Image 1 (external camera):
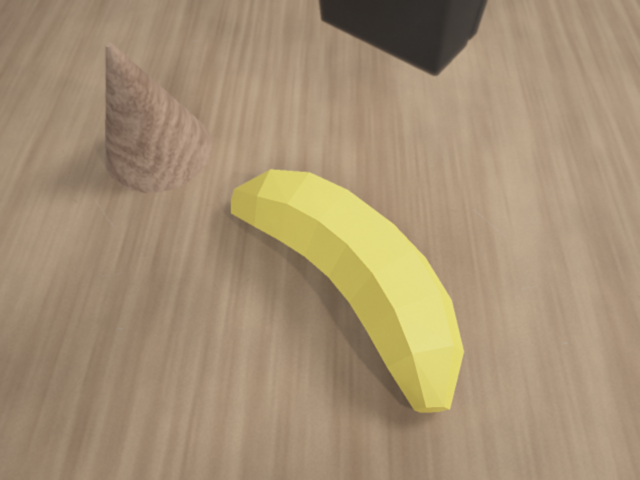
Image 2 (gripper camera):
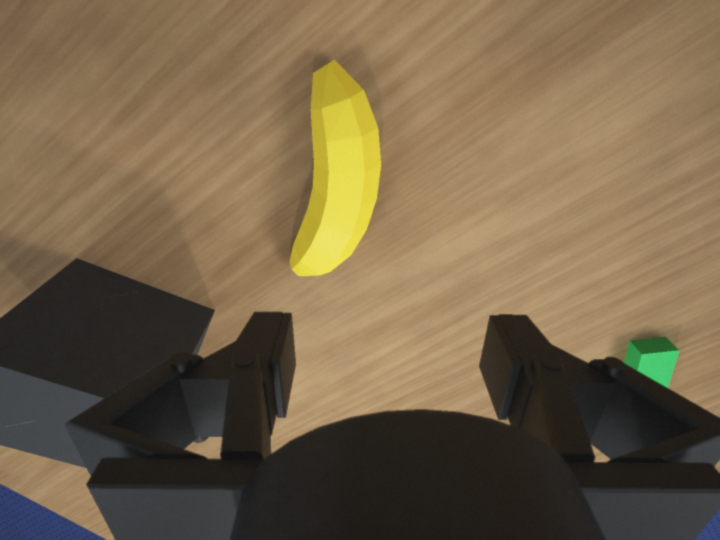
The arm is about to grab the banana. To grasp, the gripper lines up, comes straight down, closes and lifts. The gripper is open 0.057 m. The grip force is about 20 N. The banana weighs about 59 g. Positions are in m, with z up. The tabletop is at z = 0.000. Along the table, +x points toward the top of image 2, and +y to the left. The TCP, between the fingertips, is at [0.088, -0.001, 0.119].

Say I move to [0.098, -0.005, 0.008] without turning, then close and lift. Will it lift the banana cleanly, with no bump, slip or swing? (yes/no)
no

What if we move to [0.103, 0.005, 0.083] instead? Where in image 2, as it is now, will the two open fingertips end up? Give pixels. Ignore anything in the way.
[288, 240] and [446, 242]

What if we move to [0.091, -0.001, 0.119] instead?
[293, 329] and [485, 332]

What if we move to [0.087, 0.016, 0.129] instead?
[229, 365] and [431, 367]

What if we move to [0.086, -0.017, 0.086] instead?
[350, 285] and [502, 287]
